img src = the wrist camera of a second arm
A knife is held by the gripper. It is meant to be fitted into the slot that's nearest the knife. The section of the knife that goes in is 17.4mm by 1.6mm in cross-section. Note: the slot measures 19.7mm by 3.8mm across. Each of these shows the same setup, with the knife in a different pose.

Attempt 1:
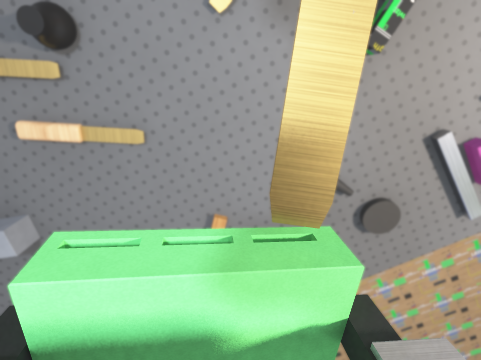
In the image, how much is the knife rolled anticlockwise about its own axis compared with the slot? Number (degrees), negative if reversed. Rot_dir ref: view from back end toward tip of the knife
-12
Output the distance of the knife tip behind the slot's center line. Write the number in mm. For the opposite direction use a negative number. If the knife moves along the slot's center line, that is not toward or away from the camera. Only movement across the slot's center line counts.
-1.4
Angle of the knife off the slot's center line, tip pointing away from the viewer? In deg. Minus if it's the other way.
-10
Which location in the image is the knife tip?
(295, 224)
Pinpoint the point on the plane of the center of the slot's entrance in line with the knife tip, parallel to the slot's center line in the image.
(292, 242)
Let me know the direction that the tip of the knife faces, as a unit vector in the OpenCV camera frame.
[-0.13, 0.96, 0.23]
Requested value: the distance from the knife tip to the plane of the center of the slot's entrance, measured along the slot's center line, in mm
5.9

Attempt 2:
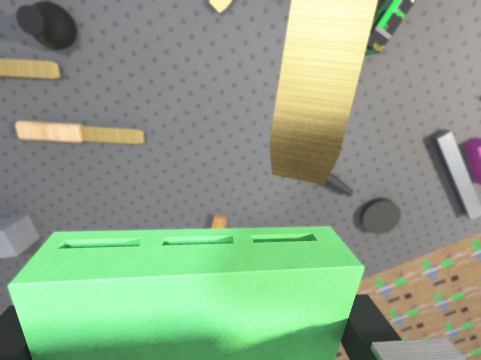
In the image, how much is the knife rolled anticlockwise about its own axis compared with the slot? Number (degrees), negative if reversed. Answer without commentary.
-26
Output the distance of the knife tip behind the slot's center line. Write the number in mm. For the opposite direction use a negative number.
-2.3
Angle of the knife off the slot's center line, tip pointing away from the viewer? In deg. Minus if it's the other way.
-4
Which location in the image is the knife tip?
(297, 179)
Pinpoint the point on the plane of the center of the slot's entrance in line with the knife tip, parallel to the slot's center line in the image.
(286, 242)
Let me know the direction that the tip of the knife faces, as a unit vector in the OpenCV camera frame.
[-0.12, 0.94, 0.32]
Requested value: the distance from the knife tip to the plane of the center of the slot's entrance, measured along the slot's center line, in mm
20.1

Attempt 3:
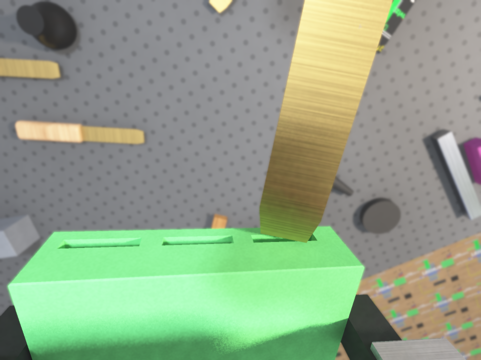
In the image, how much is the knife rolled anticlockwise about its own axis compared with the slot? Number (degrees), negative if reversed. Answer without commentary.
-16
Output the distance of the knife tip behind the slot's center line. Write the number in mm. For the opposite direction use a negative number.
-2.0
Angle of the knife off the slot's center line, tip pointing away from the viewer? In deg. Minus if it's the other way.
-2
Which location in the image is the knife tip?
(283, 237)
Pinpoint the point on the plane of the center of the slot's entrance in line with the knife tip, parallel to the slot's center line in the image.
(282, 241)
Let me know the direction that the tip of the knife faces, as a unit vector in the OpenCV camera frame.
[-0.17, 0.91, 0.37]
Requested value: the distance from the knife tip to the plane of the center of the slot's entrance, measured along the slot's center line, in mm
1.4

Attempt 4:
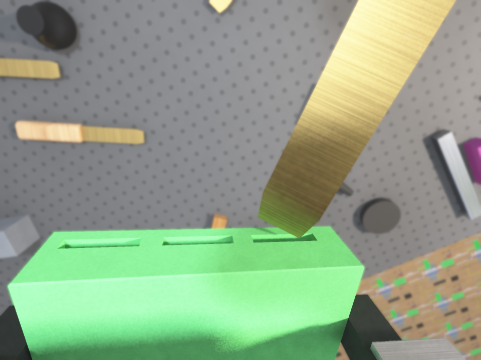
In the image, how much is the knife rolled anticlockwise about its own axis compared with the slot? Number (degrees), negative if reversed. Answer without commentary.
-23
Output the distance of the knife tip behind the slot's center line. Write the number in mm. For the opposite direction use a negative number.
-0.9
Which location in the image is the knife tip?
(278, 227)
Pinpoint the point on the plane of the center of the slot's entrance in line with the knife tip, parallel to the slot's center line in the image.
(276, 238)
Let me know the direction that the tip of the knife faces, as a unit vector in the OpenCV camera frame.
[-0.39, 0.85, 0.36]
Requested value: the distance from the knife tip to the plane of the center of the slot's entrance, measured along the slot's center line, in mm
3.8
